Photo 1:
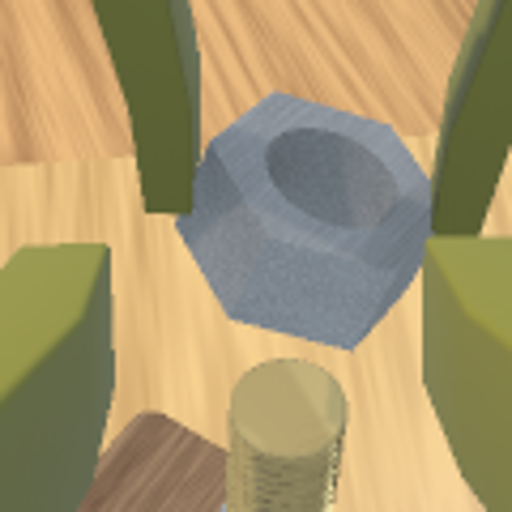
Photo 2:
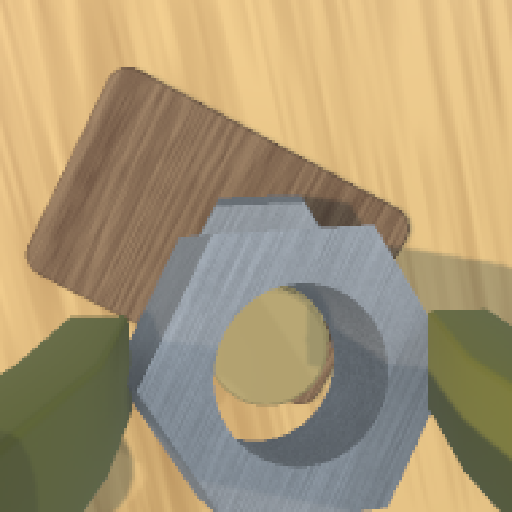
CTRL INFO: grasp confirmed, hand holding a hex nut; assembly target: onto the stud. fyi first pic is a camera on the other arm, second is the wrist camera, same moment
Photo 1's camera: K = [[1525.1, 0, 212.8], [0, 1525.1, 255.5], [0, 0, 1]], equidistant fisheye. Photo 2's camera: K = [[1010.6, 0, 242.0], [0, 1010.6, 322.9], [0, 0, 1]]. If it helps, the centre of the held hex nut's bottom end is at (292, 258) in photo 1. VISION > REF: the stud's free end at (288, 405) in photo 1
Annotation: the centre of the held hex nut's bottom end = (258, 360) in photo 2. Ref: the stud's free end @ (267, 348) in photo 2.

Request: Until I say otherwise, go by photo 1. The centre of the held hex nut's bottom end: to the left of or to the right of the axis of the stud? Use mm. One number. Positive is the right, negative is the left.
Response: -1.7
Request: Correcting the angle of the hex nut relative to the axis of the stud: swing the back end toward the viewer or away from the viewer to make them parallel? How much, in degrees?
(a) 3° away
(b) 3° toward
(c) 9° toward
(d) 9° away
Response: c
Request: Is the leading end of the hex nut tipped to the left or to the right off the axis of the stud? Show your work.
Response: Leading end at (292, 258)
20 mm back along its center line: (332, 178)
If it were straight, that would be at (298, 185)
The difference has a component of 33.4 px to the right
At about 5.91 px/mm, that's 33.4 / 5.91 = 5.7 mm
Its back end leans asin(5.7 / 20) = 17° that way, so its leading end points to the left
=> Left
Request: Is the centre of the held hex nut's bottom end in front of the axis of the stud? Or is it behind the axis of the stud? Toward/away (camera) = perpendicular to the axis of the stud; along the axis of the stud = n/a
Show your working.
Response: Photo 1: leading end at (292, 258), stud at (288, 405)
Photo 2: leading end at (258, 360), stud at (267, 348)
Let g be the gap along the axis, d the offset away from photo 1's camera, and s the offset to the right in photo 1
s ≈ -1.7 mm
In photo 1 it looks 26.0 mm out along the axis: 0.54 g + 0.84 d = 26.0
In photo 2 it looks 1.8 mm out along the axis: 0.25 g - 0.97 d + 0.05 s = 1.8
Solving: g = 36.5 mm, d = 7.5 mm
=> Behind
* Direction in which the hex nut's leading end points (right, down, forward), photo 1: [-0.31, 0.68, 0.67]
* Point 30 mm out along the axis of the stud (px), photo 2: (269, 395)
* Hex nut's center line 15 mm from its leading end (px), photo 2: (290, 371)
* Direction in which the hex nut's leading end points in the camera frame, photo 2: [-0.27, -0.06, 0.96]
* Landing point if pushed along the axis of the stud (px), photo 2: (257, 309)
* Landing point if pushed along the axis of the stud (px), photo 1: (282, 372)
